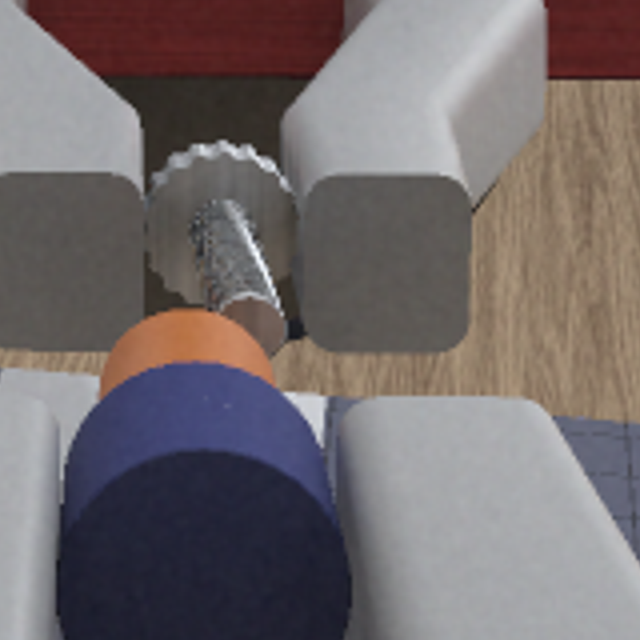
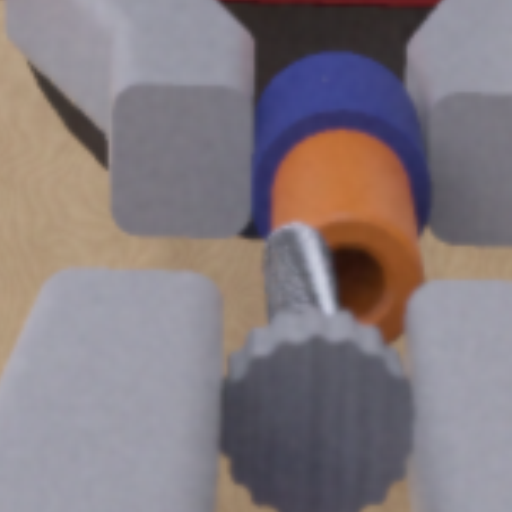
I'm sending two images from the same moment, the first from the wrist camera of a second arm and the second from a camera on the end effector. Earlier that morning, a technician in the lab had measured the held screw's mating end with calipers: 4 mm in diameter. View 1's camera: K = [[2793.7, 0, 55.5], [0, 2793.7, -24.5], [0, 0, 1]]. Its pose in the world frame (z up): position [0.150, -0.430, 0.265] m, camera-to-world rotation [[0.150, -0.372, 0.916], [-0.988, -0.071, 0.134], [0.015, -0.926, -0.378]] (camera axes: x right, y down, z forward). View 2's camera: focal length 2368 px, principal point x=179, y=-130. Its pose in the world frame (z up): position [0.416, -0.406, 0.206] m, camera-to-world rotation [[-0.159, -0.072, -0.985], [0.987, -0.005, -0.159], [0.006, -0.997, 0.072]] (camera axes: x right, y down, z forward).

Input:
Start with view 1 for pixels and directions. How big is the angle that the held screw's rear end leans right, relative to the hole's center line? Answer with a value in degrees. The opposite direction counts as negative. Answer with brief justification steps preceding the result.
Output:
Leading end at x=249, y=330
20 mm back along its center line: x=224, y=238
If it were straight, that would be at x=234, y=246
The difference has a component of 9.2 px left
At about 16.98 px/mm, that's 9.2 / 16.98 = 0.5 mm
Its rear end leans asin(0.5 / 20) = 1° that way, so its leading end points right
=> -1
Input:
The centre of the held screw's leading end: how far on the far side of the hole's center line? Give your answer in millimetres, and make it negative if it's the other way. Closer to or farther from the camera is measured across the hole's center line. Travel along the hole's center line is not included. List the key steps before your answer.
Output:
View 1: leading end at x=249, y=330, hole at x=187, y=393
View 2: leading end at x=296, y=254, hole at x=349, y=286
Let g be the gap along the axis, d the offset away from view 1's camera, and s the offset to the right in view 1
s ≈ 3.6 mm
In view 1 it looks 3.0 mm out along the axis: 0.27 g - 0.96 d + 0.04 s = 3.0
In view 2 it looks -2.0 mm out along the axis: 0.36 g + 0.9 d - 0.23 s = -2.0
Solving: g = 2.5 mm, d = -2.3 mm
=> -2.3
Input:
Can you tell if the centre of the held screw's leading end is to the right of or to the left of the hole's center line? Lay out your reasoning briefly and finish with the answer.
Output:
Leading end at x=249, y=330, hole at x=187, y=393
Gap along the axis ≈ 2.4 mm
Pushed straight in, it lands at x=251, y=341
Its miss has a component of 70.4 px right
Scale that way ≈ 19.58 px/mm
Offset = 70.4 / 19.58 = 3.6 mm
=> Right
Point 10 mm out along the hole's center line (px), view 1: x=183, y=344
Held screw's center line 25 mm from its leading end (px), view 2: x=317, y=427
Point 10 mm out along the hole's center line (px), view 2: x=355, y=352
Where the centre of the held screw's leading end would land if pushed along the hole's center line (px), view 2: x=295, y=240
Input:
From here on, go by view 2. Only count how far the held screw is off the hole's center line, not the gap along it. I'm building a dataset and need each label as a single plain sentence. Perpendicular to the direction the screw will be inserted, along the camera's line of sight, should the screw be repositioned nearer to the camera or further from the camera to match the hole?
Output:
It should be repositioned further from the camera.
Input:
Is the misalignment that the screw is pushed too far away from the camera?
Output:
No
